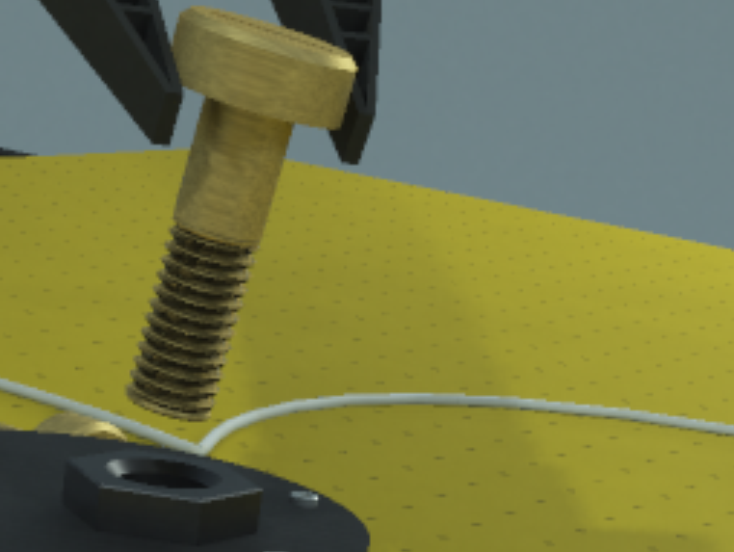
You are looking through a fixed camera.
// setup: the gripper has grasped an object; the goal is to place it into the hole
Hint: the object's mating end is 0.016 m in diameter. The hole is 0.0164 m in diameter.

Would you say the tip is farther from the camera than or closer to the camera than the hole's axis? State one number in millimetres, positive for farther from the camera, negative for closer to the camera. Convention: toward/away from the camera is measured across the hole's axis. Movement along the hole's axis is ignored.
2.5

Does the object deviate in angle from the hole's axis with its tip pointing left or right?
Left

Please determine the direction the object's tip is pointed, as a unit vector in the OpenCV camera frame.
[-0.29, 0.90, 0.33]

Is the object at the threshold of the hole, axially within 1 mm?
No

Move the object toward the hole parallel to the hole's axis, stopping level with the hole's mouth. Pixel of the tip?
[160, 469]

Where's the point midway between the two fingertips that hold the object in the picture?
[264, 129]

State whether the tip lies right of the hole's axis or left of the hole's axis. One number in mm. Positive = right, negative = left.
-0.7

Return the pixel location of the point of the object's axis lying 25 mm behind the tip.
[205, 267]

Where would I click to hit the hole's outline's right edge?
[211, 479]

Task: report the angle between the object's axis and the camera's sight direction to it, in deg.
76

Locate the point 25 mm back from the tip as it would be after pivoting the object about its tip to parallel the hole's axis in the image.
[183, 262]

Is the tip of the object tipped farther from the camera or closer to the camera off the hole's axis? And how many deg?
2° farther

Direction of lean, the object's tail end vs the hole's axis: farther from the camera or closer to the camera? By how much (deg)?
2° closer

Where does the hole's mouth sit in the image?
[164, 473]

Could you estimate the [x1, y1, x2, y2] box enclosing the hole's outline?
[117, 461, 211, 485]
